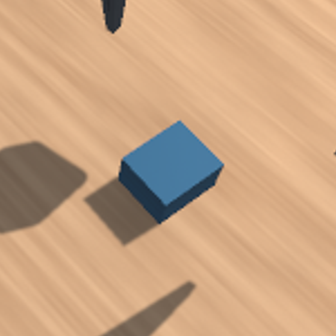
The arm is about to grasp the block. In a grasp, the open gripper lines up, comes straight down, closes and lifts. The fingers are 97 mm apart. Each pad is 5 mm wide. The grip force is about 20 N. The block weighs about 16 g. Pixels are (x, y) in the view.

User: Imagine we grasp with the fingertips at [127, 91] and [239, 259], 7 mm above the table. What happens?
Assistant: It's held firmly, and lifts cleanly.
